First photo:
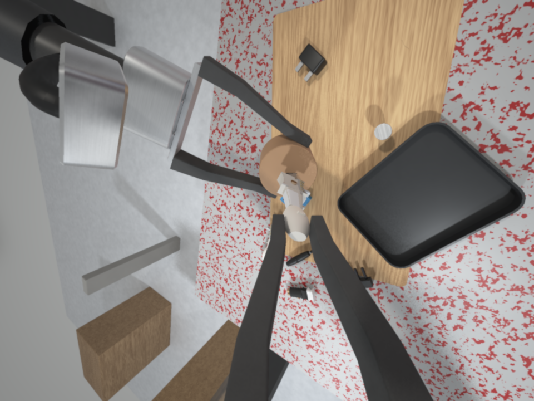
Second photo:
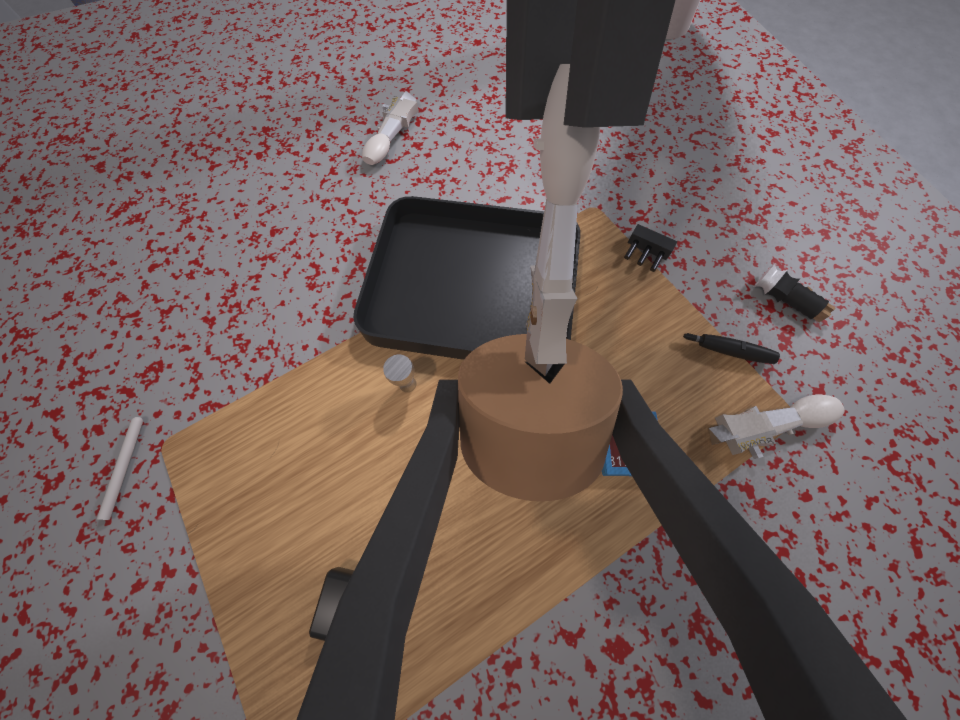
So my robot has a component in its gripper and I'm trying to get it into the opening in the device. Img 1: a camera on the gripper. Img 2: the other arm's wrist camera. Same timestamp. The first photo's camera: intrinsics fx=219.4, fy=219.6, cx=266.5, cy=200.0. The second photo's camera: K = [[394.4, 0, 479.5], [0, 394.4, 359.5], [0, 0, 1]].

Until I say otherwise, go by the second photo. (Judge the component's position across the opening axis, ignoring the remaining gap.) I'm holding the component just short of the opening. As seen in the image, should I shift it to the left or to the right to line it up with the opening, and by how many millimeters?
To the right, 2.0 mm
